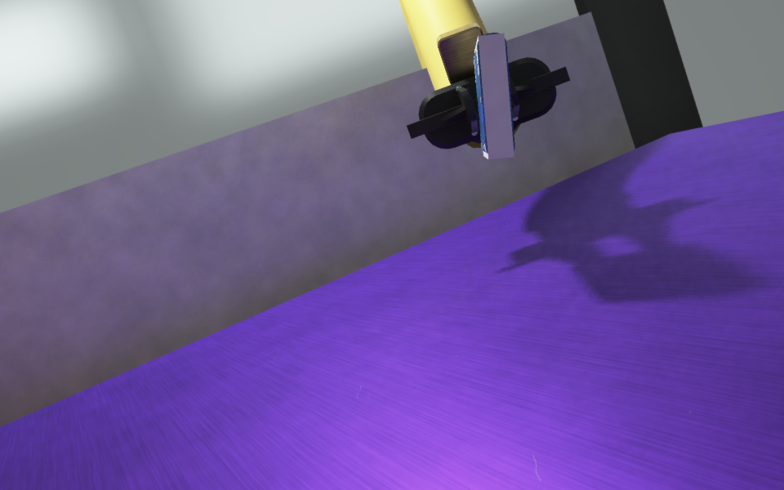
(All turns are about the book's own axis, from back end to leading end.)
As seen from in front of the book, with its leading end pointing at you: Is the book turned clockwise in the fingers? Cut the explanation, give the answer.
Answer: Yes
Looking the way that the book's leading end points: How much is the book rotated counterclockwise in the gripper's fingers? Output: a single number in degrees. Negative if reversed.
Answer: 14
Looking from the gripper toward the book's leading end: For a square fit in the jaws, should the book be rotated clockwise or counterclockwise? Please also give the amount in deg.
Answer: Clockwise, 14 deg
